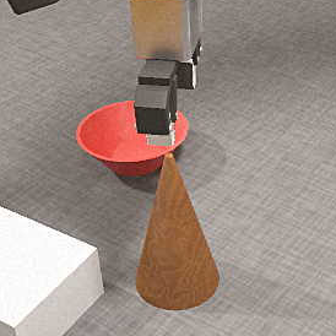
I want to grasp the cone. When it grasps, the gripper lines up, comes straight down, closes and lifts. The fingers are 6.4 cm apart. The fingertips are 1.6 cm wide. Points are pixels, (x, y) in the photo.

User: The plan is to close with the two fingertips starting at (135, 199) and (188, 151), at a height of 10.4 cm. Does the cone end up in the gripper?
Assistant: Yes.
